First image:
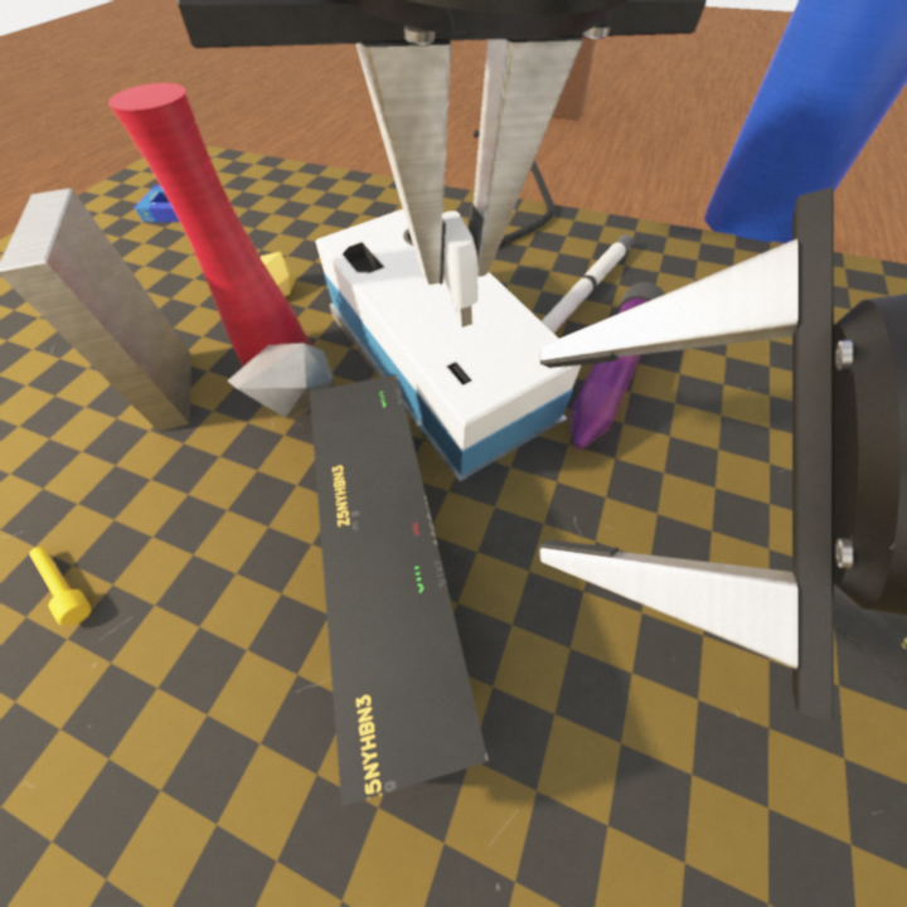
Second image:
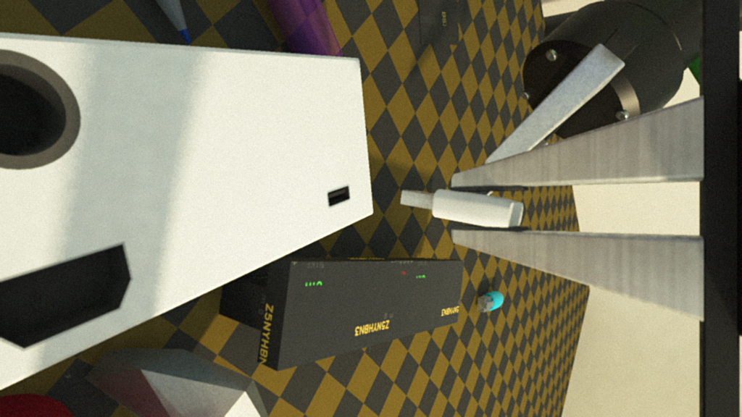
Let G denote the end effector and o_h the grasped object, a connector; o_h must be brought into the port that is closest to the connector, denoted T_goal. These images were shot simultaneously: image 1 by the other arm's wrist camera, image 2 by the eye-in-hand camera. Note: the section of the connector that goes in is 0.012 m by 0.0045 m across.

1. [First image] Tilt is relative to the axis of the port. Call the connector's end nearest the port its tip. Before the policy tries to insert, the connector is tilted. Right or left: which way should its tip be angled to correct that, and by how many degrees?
Left, 5 degrees

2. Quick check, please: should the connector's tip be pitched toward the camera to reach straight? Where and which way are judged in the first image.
Yes

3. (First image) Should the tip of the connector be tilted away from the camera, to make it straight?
No

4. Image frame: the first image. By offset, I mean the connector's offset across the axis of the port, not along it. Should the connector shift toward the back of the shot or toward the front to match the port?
Toward the front

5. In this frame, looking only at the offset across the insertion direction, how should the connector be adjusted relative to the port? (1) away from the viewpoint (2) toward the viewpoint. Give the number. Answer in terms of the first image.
2

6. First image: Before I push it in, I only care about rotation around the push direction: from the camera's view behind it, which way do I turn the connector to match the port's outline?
Counterclockwise

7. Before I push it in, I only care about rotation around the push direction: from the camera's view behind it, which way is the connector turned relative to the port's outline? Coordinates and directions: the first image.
Clockwise

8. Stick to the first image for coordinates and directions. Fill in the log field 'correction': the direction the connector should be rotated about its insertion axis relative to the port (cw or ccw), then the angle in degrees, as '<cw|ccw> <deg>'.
ccw 14
